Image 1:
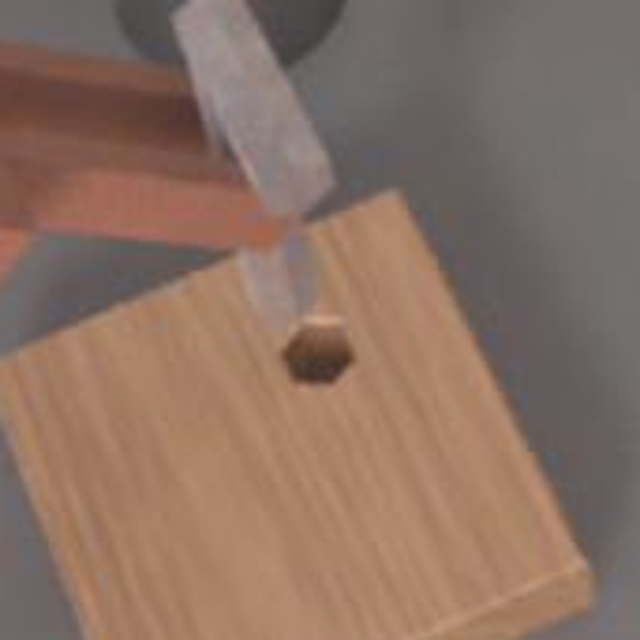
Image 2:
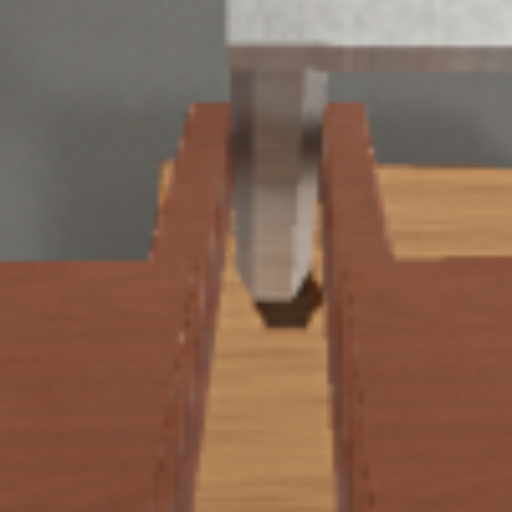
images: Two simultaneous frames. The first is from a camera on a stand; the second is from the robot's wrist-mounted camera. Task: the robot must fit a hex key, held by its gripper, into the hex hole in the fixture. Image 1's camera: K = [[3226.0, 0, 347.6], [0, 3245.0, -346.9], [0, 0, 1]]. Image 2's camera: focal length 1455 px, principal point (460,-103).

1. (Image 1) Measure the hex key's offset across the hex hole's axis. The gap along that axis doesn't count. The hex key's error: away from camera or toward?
Away from the camera.
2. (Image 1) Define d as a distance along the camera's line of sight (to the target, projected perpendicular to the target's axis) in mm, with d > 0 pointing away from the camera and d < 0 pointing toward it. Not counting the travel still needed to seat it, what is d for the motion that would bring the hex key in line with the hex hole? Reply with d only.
-1
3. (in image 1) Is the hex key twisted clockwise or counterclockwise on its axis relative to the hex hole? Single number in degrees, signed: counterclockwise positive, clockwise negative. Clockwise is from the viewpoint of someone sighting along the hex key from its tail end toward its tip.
1.7
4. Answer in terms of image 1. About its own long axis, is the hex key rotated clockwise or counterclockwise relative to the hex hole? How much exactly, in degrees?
counterclockwise, 1.7°
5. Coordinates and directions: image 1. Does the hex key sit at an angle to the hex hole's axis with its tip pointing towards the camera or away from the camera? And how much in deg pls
away, 0.7°
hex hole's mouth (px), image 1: (318,351)
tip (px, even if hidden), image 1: (284,296)
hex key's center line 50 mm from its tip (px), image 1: (235,92)
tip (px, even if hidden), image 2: (272,270)
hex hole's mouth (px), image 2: (286,293)
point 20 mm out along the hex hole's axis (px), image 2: (287,233)
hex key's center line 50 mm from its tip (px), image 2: (278,75)
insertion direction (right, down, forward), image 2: [-0.10, 0.59, 0.80]
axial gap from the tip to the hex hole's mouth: 14 mm
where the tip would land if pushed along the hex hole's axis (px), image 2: (272,310)
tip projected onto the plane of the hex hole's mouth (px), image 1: (296,347)
